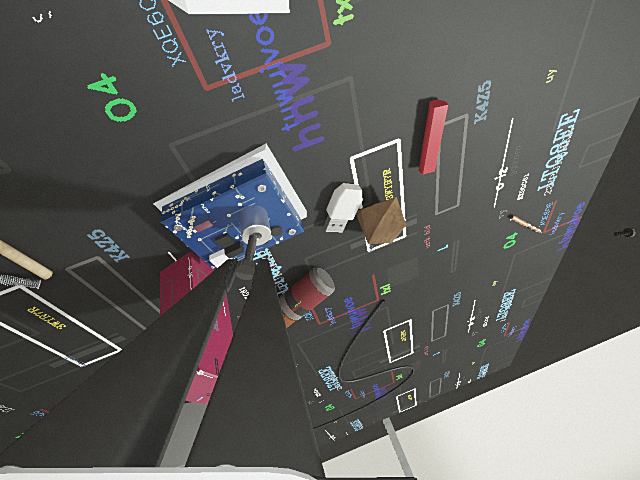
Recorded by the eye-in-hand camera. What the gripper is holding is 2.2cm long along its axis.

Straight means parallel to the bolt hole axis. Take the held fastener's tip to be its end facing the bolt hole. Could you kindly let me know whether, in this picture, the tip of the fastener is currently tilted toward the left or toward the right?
The tip is tilted toward the right.

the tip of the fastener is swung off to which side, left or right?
right

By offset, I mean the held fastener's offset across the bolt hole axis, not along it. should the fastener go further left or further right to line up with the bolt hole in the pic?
further right

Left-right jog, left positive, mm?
-1.5 mm

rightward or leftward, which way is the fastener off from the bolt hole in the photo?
leftward

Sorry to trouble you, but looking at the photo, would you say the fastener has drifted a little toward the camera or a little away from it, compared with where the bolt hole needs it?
toward

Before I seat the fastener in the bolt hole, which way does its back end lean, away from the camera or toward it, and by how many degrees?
Toward the camera, by 4 degrees.
